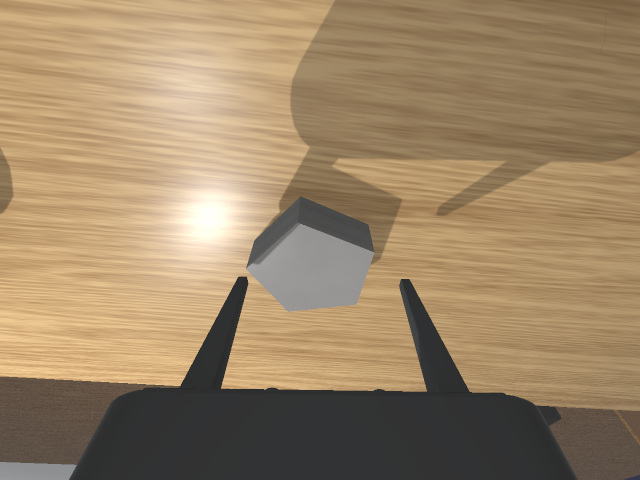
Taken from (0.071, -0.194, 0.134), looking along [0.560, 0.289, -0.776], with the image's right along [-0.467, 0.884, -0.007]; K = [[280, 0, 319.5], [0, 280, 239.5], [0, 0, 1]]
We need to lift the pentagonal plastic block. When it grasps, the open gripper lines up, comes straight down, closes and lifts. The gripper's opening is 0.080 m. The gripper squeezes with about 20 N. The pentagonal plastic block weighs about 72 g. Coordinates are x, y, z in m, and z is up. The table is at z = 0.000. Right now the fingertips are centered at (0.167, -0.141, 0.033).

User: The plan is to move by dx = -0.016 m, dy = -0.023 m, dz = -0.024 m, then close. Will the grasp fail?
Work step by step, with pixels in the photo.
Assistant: Open fingertips: (225, 215) and (375, 217)
Their height above the table: 0.009 m
Way in: clear.
The fingers overlap it by 0.015 m from their tips.
They only catch its edge, so the first finger pushes it aside.
Answer: Yes

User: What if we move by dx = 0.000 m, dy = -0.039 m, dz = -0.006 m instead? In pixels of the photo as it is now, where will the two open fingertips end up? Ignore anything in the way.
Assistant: (175, 244) and (334, 247)

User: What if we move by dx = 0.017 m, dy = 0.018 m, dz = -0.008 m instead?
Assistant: (270, 297) and (403, 299)

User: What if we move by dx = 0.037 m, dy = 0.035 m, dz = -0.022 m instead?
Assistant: (284, 304) and (399, 306)

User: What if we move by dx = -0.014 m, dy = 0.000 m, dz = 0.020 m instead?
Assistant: (248, 294) and (430, 297)

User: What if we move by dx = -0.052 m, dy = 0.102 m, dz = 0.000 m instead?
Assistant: (465, 282) and (617, 284)
